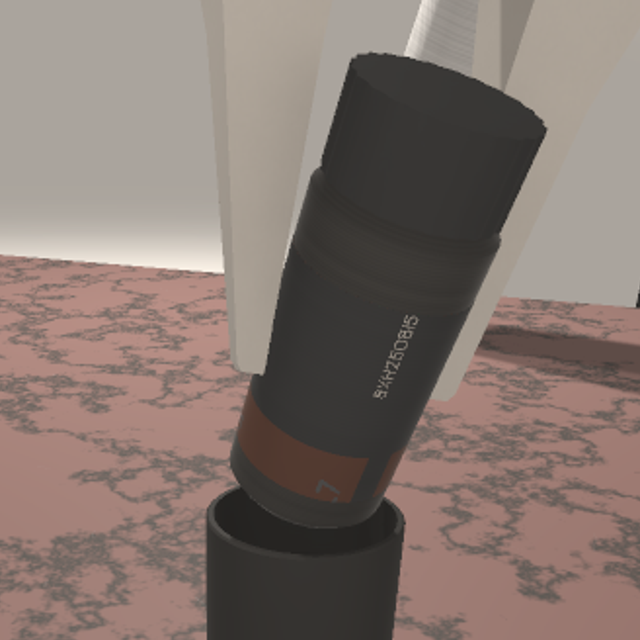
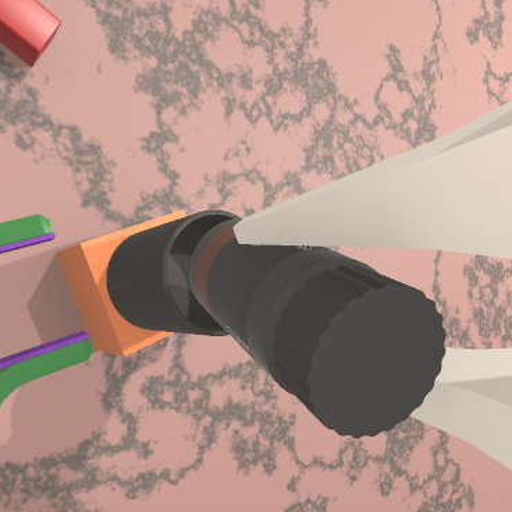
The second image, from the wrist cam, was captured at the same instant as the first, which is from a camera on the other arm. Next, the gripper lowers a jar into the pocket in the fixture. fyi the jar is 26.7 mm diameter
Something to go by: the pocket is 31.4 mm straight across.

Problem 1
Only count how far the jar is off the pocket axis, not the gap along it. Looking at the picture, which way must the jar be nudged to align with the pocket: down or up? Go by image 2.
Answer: Down

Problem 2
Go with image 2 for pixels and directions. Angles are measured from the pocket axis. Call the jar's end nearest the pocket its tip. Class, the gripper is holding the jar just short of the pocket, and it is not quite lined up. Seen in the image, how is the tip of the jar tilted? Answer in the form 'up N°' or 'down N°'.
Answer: up 16°

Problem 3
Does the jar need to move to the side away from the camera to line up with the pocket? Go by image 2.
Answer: No

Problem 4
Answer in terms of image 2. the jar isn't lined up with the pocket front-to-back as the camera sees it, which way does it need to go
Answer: forward, toward the camera

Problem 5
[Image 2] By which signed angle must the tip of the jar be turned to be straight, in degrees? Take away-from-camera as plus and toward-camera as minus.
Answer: -13°
